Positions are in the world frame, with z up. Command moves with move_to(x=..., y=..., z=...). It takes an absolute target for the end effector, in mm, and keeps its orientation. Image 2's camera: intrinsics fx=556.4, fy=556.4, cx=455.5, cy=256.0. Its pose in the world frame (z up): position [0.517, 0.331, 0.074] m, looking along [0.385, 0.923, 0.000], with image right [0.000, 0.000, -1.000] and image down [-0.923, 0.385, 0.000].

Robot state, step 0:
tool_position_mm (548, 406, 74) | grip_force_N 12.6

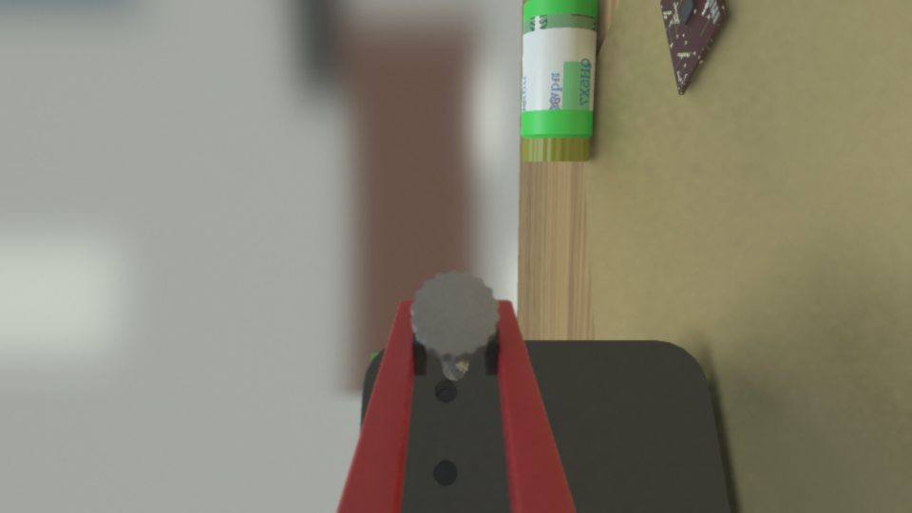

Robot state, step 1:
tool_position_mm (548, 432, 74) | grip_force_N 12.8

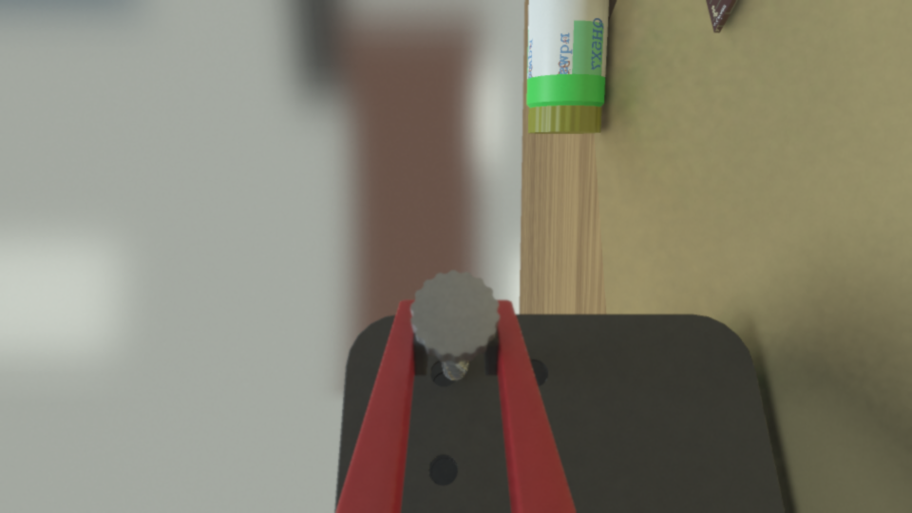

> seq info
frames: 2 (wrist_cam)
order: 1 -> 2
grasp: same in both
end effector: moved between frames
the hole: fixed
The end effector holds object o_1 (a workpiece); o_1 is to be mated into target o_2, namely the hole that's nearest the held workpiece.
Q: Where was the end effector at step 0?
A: (548, 406, 74)
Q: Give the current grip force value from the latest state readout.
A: 12.8 N
